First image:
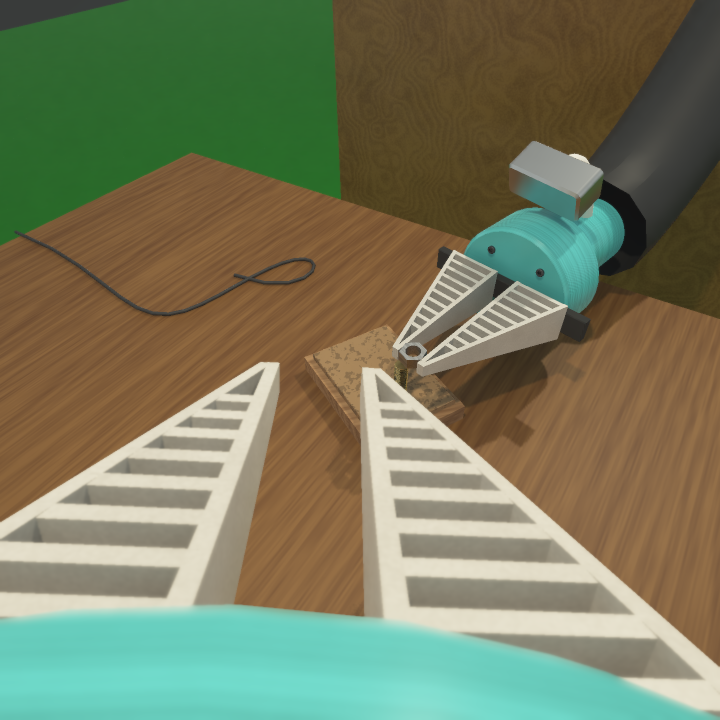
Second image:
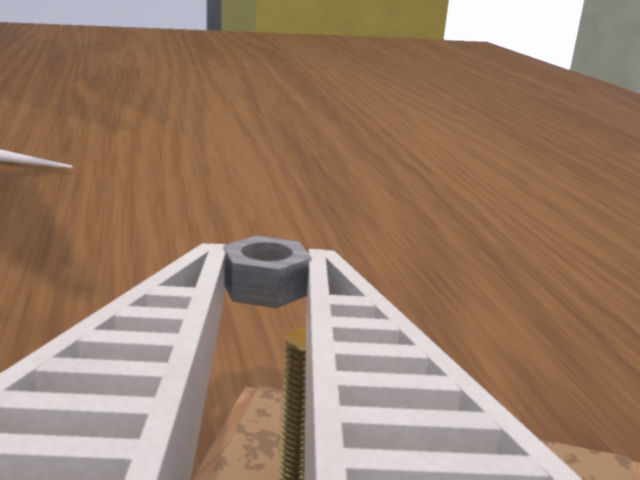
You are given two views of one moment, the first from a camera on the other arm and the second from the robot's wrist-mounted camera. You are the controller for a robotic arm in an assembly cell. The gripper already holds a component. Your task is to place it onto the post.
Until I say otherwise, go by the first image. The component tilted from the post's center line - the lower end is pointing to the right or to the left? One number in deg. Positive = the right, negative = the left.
+2
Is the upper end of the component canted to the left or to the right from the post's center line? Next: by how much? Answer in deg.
left, 2°
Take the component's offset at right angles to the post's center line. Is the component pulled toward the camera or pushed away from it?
pulled
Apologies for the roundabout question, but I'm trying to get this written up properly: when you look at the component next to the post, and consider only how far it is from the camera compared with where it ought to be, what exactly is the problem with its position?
It's too close to the camera
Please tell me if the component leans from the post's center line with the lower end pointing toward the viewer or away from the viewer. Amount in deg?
away, 2°
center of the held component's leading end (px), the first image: (412, 359)
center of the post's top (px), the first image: (401, 364)
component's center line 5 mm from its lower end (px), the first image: (413, 353)
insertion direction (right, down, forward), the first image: [0.02, 0.72, 0.70]
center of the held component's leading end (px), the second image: (265, 289)
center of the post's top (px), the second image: (309, 337)
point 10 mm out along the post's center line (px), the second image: (312, 285)
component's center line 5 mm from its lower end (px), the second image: (266, 261)
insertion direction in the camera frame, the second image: [-0.07, 0.92, 0.39]
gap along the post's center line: 9 mm
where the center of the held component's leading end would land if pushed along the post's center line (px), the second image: (263, 335)
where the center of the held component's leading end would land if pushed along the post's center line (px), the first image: (412, 371)
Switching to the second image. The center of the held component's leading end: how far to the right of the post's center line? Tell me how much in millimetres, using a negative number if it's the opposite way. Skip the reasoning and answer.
-8
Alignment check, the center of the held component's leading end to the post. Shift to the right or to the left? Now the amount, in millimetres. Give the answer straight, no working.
right, 8 mm
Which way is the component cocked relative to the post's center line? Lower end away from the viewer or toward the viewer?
toward
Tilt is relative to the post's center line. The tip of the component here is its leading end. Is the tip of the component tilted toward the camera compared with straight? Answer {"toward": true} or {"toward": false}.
{"toward": true}
